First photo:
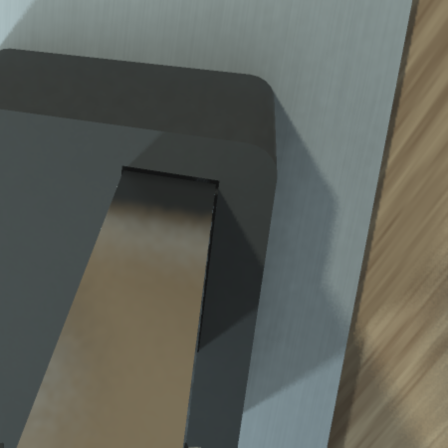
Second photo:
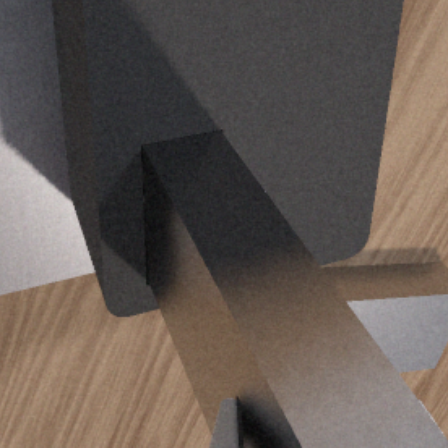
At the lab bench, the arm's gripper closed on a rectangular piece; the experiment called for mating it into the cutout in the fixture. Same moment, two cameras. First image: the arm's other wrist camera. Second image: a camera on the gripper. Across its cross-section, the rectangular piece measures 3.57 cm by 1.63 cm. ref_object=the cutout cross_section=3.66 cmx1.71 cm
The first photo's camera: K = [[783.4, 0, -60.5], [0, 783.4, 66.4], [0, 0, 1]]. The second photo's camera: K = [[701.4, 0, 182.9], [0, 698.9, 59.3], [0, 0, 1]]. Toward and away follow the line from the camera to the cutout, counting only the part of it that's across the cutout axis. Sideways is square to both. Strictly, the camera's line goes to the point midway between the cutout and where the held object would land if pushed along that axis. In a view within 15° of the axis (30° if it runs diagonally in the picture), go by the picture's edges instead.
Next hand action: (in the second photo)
It's lined up and straight, so guide it straight in.
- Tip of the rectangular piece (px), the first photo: [161, 262]
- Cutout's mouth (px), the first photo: [161, 260]
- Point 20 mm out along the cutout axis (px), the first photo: [147, 322]
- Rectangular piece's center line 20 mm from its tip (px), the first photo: [147, 324]
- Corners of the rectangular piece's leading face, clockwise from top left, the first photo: [123, 170], [216, 184], [197, 352], [111, 333]
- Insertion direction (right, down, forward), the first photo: [0.37, -0.29, 0.88]
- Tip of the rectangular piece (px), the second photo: [183, 209]
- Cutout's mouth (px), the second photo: [183, 210]
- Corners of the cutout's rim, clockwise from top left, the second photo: [140, 145], [222, 129], [219, 267], [146, 285]
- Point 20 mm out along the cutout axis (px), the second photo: [218, 275]
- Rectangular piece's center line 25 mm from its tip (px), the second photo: [229, 293]
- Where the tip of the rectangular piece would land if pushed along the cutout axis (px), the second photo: [183, 209]
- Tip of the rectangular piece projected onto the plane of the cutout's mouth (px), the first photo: [161, 262]
